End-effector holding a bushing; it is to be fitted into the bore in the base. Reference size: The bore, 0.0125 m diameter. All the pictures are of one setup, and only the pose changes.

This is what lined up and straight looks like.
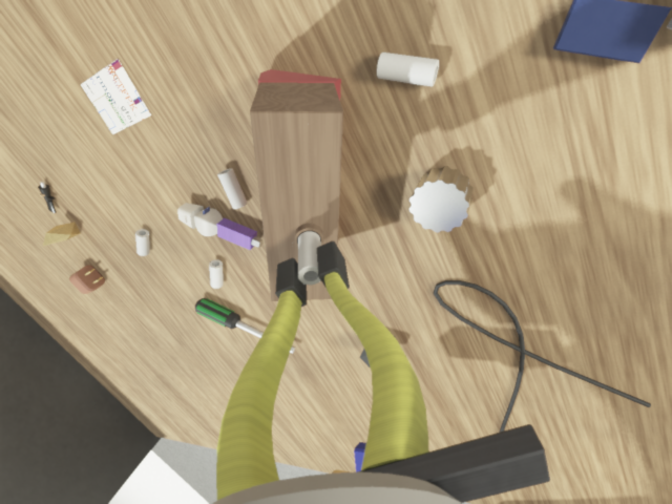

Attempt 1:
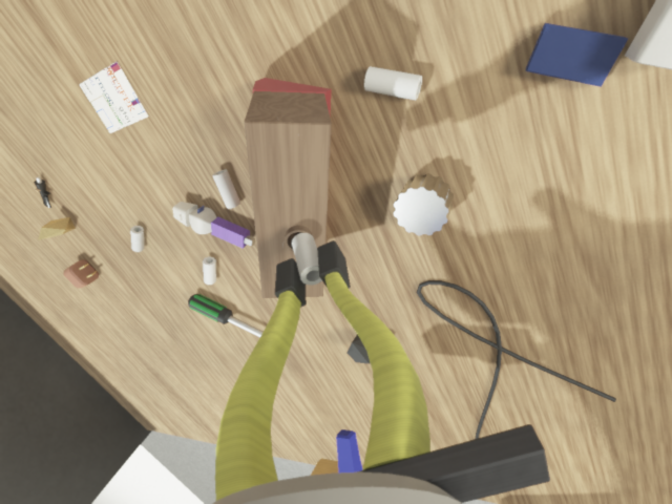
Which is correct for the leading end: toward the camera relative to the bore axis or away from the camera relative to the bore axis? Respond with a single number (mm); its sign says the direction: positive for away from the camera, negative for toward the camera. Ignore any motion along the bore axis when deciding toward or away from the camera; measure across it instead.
-6.9
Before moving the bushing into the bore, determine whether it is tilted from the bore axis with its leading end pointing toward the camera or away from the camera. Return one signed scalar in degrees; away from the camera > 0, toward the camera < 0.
2
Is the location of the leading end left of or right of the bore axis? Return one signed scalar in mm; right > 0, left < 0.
2.4
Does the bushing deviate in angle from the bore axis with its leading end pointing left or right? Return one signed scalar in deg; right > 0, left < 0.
-8
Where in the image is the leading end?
[303, 242]

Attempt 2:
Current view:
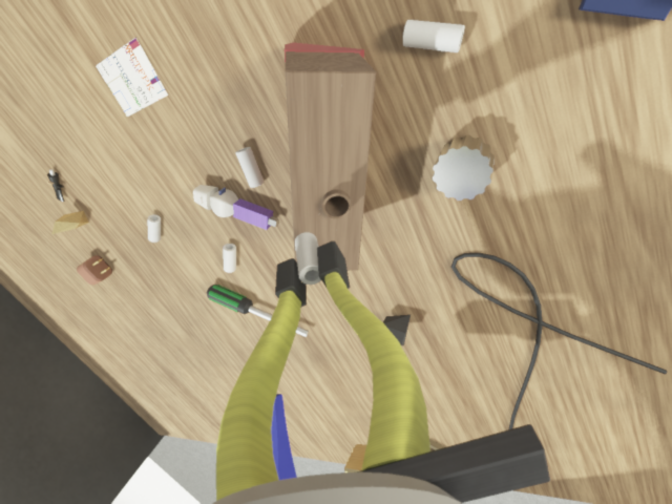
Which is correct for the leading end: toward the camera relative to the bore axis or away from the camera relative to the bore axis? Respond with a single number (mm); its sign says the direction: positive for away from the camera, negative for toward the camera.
11.6
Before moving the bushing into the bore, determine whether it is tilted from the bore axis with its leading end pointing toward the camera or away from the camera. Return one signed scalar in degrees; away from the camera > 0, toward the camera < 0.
1
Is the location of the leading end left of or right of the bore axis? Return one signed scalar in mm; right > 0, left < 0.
-18.1
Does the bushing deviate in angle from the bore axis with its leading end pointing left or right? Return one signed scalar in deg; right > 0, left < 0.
-3
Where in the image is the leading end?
[306, 241]

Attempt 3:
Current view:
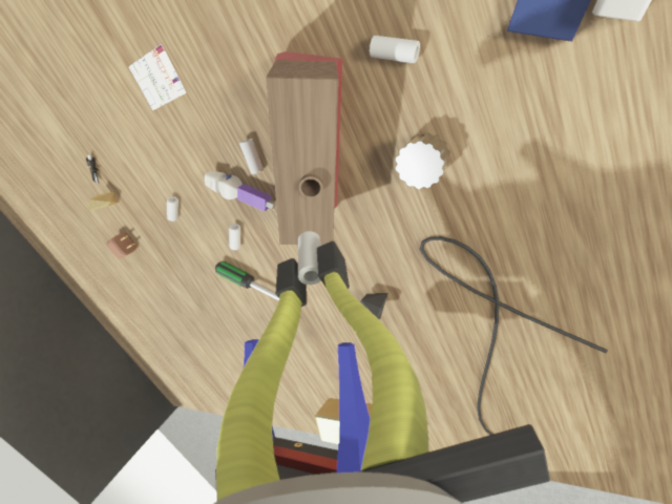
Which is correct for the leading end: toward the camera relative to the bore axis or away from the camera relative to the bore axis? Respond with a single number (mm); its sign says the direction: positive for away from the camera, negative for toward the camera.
1.3
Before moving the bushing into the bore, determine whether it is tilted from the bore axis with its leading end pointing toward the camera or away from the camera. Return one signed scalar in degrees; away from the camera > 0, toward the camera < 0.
0
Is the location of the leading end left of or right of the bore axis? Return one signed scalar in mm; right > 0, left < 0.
0.8
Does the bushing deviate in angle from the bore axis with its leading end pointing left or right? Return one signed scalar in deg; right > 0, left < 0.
-3
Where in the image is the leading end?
[309, 240]

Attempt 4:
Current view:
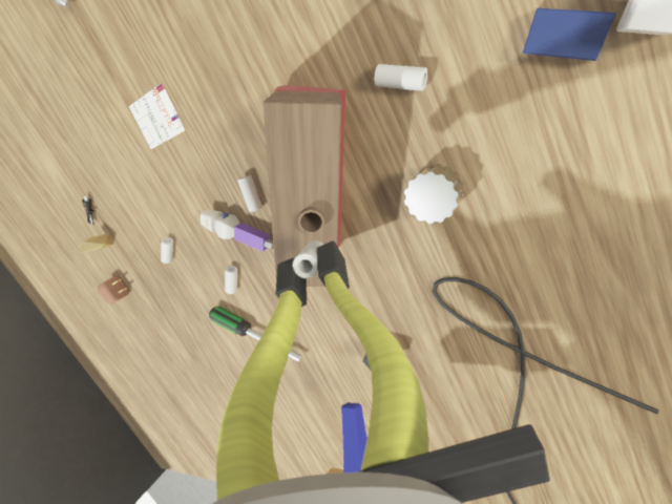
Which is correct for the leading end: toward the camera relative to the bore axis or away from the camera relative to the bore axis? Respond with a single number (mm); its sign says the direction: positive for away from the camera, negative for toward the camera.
5.4
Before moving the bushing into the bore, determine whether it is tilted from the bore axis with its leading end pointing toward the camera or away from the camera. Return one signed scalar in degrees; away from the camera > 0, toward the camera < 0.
15
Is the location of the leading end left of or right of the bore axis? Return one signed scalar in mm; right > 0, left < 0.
3.7
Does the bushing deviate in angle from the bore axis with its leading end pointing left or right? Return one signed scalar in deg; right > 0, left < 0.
9
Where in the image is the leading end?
[315, 251]

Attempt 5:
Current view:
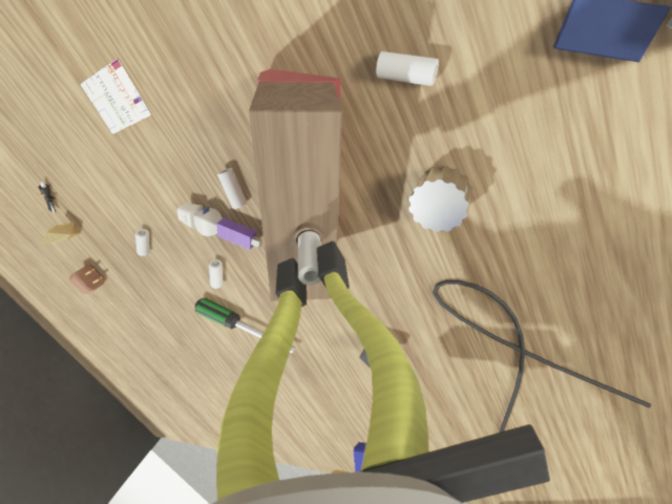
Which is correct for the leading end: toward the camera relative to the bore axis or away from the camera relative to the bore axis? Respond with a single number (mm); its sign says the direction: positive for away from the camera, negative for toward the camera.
0.4
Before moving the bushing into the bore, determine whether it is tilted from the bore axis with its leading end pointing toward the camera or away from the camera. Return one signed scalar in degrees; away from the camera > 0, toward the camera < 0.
0
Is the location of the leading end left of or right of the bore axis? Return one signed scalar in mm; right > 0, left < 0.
0.3
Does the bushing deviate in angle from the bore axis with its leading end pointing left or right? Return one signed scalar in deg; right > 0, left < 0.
0
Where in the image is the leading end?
[309, 240]
